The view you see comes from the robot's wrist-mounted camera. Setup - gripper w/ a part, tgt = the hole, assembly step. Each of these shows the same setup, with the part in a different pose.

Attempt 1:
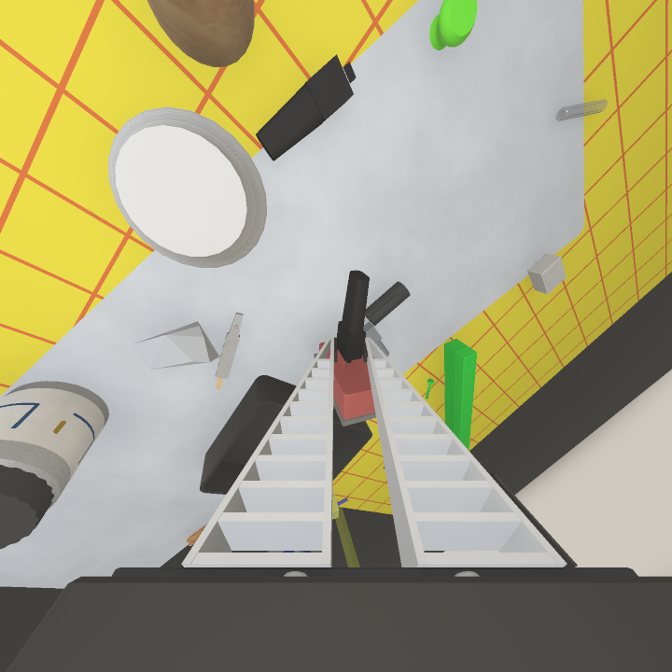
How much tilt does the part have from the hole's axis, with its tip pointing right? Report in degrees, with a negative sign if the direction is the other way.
-5
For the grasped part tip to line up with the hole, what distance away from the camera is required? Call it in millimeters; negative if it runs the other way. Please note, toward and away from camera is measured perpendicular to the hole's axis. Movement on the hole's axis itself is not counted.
-3.6
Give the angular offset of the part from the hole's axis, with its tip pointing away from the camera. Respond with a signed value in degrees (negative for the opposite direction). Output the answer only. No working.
5
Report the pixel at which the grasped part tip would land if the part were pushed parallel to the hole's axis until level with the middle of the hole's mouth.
(347, 363)
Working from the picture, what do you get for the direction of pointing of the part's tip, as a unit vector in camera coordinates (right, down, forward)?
[-0.08, 0.82, 0.57]

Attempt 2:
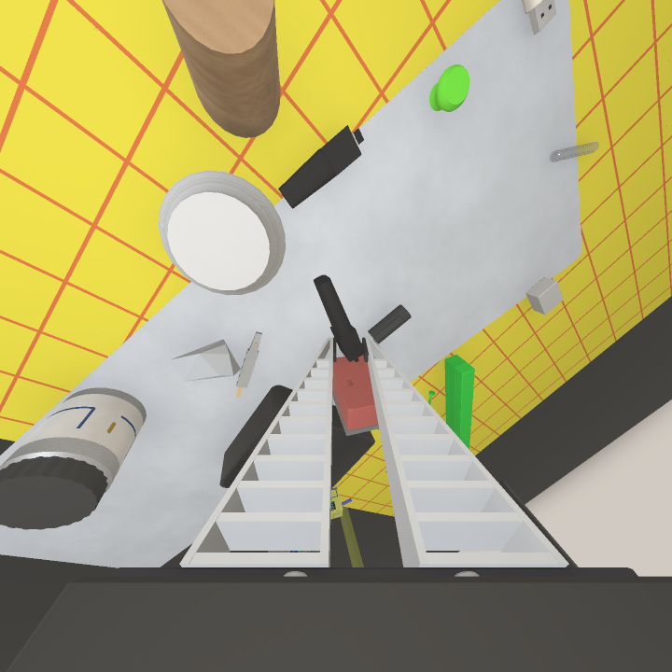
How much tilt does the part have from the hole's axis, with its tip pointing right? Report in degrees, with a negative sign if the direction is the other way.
20
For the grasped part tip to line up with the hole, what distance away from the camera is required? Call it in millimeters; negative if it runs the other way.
8.6
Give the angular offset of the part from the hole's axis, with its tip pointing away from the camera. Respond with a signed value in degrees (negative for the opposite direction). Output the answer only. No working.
7
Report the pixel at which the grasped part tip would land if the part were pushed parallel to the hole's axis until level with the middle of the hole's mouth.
(353, 389)
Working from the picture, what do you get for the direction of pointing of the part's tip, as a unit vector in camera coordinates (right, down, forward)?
[0.35, 0.77, 0.53]

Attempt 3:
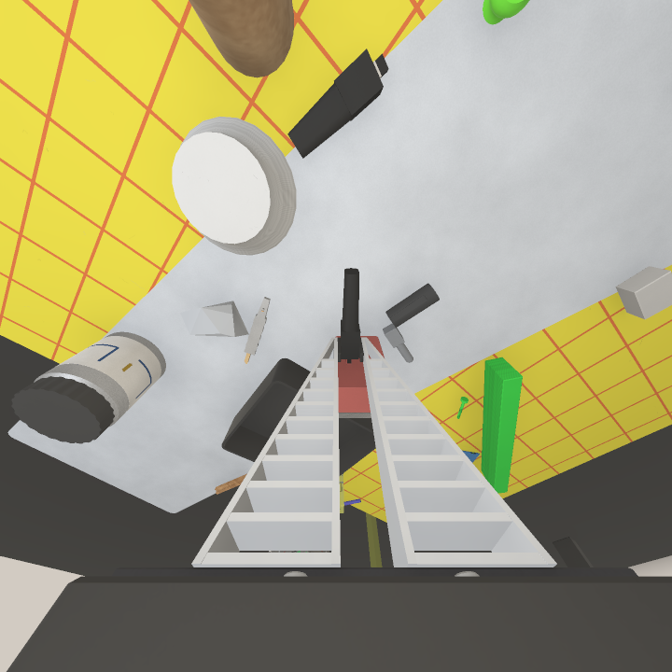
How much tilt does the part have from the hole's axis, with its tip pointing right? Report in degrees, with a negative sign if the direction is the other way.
0
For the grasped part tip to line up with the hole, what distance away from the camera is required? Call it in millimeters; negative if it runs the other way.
0.0
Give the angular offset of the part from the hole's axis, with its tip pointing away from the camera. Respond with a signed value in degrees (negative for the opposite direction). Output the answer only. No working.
0
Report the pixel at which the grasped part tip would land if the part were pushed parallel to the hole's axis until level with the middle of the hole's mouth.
(349, 360)
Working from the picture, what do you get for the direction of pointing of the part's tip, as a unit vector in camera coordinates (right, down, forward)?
[0.00, 0.87, 0.49]

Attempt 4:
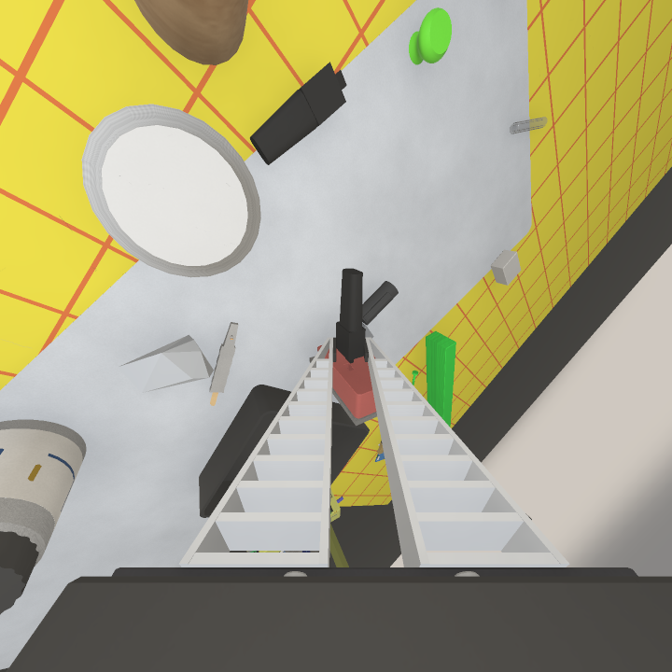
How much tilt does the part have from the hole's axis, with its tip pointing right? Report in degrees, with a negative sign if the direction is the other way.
0
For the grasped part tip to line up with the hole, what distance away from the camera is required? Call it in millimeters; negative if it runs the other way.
0.0
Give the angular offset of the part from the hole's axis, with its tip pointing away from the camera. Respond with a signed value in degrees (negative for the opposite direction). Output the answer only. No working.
0
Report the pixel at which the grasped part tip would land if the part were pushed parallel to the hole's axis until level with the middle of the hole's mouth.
(349, 366)
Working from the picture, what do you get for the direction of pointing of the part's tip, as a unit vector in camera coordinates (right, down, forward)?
[0.00, 0.87, 0.49]
